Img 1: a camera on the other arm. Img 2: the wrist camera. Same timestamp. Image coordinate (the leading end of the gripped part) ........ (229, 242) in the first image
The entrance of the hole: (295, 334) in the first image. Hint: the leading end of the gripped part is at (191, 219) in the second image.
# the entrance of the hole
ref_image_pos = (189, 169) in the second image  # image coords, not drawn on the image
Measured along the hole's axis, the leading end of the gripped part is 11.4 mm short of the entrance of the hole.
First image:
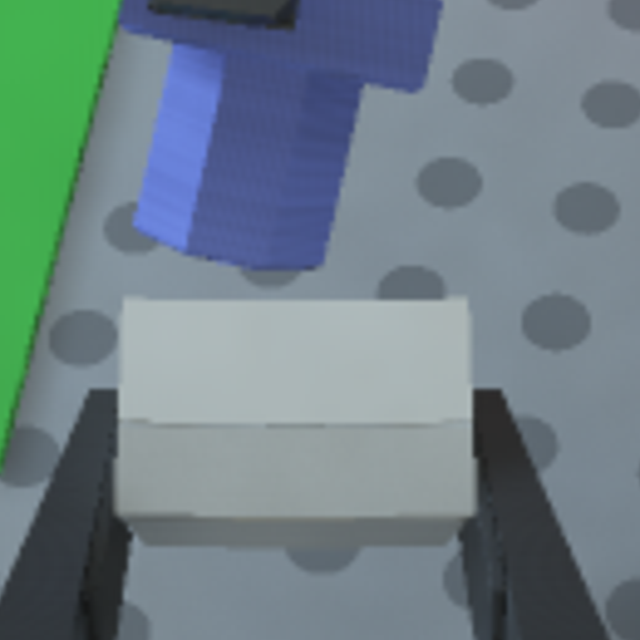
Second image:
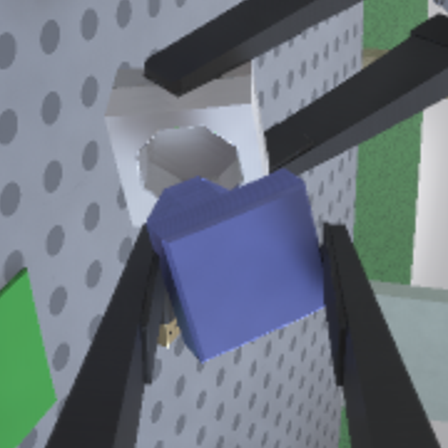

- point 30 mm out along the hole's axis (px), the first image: (295, 95)
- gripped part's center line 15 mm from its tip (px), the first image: (255, 122)
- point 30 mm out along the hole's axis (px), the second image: (181, 245)
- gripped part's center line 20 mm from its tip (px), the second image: (224, 249)
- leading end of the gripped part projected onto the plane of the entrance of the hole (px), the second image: (193, 192)
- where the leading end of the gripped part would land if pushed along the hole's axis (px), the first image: (227, 334)
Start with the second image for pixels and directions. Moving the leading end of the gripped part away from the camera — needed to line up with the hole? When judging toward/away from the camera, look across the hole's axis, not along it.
no
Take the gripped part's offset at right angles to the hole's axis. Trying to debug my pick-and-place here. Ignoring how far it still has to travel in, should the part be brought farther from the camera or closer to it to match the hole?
Closer
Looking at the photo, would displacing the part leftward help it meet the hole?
Yes
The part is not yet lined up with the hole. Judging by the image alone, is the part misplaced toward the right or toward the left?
Toward the right
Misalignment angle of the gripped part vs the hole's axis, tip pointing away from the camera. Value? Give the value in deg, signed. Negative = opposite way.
+20.0
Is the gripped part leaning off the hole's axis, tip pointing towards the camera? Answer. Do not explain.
no
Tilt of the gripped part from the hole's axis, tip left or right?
left
